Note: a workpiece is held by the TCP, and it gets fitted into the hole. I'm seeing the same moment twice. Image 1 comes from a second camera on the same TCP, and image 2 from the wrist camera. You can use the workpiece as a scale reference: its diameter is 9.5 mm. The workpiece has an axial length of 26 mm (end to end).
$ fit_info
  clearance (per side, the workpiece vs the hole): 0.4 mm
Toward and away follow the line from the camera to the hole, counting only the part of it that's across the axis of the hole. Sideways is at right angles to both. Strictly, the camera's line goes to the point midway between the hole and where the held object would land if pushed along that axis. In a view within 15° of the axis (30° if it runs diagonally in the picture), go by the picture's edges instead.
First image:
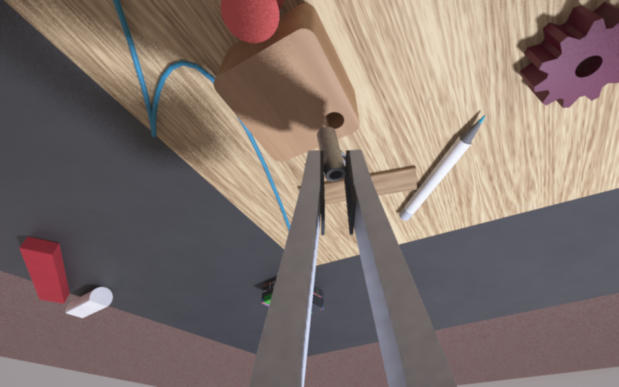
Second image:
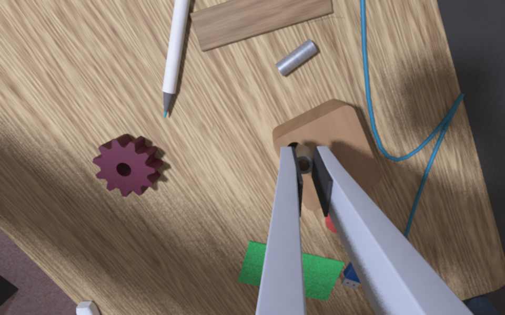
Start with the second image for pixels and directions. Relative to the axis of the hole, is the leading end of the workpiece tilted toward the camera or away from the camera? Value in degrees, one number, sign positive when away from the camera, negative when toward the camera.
8.9

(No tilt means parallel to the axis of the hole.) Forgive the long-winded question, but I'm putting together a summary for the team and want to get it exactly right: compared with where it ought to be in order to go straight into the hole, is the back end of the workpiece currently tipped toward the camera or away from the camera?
Toward

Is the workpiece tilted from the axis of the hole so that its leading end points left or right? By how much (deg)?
right, 5.2°
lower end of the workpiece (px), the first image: (326, 134)
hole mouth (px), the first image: (334, 120)
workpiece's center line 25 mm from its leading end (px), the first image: (335, 173)
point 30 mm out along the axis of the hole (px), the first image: (336, 161)
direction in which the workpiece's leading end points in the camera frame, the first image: [-0.13, -0.80, 0.58]
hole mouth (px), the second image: (294, 149)
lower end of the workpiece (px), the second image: (303, 153)
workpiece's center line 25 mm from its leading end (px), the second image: (303, 164)
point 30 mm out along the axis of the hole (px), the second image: (300, 168)
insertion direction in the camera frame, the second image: [0.04, -0.35, 0.94]
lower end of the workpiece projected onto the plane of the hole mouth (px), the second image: (301, 148)
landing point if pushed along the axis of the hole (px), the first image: (325, 122)
